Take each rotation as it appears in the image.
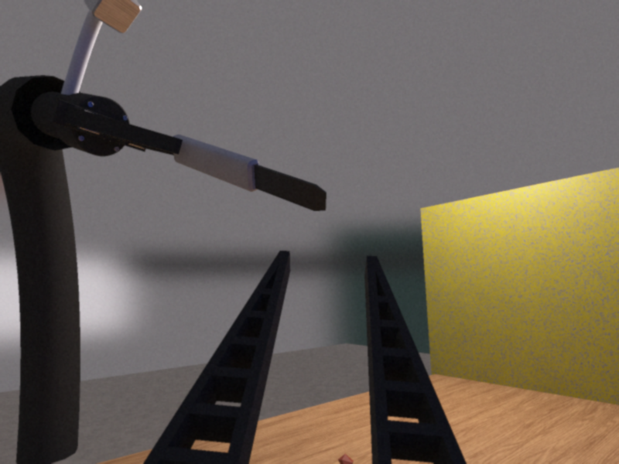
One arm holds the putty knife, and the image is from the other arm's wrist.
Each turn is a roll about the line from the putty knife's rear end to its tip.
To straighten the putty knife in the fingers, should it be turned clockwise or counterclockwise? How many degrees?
clockwise, 31°
